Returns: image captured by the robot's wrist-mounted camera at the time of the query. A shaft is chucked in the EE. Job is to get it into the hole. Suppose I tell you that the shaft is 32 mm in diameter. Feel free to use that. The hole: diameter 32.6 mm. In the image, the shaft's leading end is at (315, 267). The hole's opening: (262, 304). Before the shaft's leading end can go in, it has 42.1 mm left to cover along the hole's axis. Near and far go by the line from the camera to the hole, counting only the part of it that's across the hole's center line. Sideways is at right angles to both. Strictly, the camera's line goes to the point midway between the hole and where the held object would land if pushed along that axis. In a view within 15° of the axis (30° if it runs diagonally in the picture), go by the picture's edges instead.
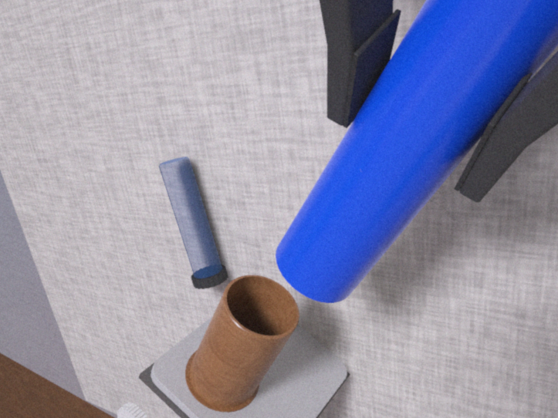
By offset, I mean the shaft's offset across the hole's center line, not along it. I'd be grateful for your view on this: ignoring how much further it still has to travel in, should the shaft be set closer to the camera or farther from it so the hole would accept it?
farther

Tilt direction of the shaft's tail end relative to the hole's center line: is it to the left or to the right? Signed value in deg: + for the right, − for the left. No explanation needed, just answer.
3

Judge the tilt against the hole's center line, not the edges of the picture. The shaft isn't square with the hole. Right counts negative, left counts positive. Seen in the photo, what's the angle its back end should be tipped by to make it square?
3°

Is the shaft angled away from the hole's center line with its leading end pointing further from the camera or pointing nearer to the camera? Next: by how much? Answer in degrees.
further, 1 degree

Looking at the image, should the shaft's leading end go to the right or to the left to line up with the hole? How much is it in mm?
left, 11 mm

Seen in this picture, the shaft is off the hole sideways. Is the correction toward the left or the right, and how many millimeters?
Toward the left, 11 mm
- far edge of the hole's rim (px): (275, 283)
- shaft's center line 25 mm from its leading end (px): (348, 220)
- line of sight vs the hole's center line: 44 degrees
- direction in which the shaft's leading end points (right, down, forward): [-0.41, 0.64, 0.66]
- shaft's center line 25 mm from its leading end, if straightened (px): (345, 217)
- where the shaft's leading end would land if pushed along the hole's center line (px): (275, 333)
